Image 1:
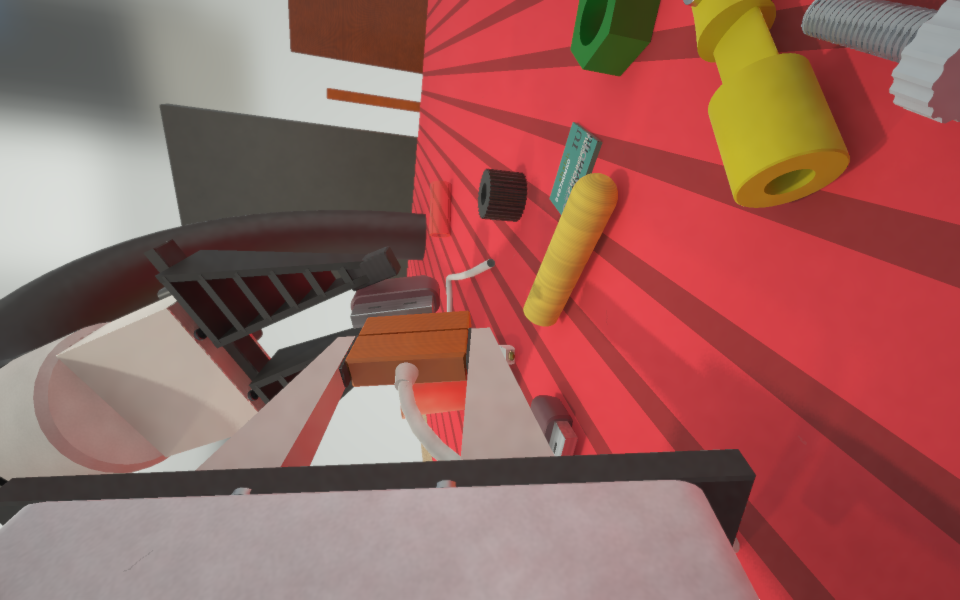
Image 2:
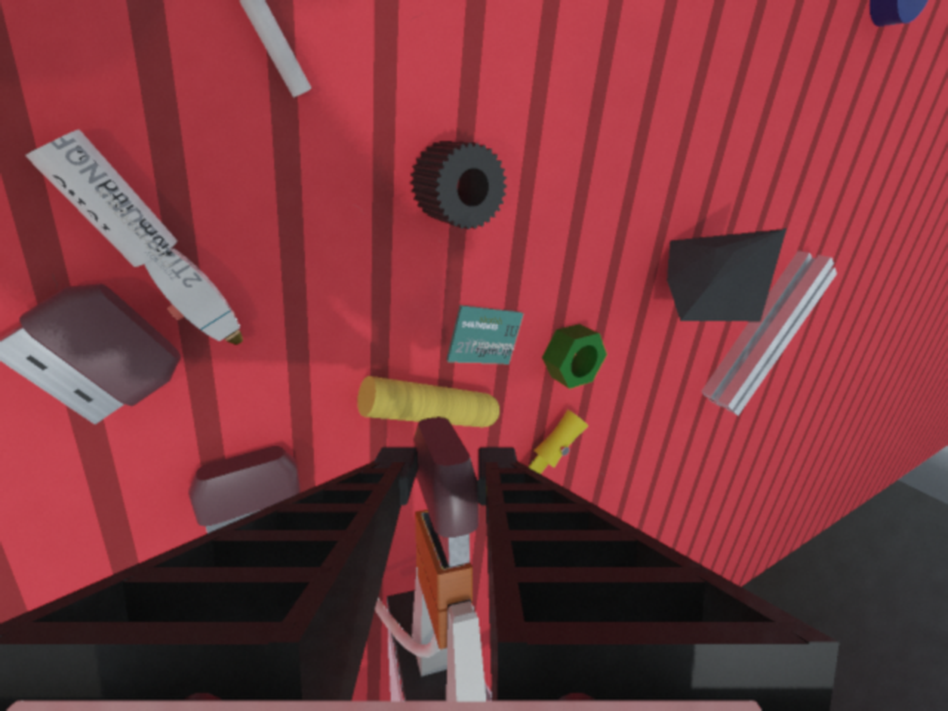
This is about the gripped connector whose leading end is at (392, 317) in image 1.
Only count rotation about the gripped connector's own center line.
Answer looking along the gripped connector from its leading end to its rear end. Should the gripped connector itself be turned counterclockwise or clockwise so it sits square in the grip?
Counterclockwise
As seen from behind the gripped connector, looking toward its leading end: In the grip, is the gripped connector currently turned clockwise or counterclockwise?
Counterclockwise
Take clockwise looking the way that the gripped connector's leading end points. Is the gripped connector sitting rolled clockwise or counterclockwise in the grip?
Counterclockwise
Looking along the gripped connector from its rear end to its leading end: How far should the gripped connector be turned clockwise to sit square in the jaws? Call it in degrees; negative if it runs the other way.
17.6
